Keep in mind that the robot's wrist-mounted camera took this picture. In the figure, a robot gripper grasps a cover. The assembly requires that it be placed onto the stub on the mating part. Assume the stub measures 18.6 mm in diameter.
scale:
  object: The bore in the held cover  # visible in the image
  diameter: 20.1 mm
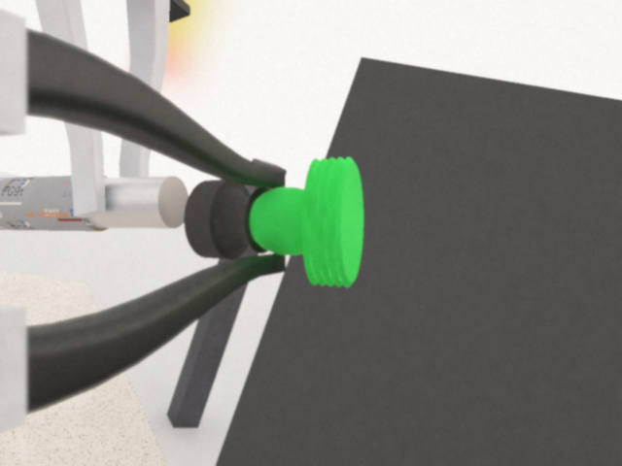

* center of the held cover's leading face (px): (208, 219)
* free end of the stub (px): (174, 202)
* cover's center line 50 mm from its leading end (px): (346, 222)
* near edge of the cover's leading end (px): (183, 219)
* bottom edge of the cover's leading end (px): (207, 257)
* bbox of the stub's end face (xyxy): [157, 175, 189, 228]
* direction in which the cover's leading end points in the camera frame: [-0.90, -0.02, 0.44]
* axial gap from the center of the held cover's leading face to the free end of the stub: 16.9 mm
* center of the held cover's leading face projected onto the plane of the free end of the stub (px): (165, 218)
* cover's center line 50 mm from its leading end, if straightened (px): (350, 219)

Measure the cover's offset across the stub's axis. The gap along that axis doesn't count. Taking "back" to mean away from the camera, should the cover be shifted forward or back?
back

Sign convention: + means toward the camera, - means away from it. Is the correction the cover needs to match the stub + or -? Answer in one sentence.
The correction is -.

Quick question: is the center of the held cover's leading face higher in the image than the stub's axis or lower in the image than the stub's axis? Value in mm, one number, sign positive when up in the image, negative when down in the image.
-5.8

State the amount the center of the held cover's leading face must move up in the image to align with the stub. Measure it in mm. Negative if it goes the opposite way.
5.8

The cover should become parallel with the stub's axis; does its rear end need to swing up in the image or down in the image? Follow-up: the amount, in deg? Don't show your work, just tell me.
up, 1°

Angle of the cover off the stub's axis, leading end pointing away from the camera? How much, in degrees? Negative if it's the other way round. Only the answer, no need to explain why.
4

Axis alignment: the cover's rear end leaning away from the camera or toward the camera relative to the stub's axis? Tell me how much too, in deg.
toward, 4°
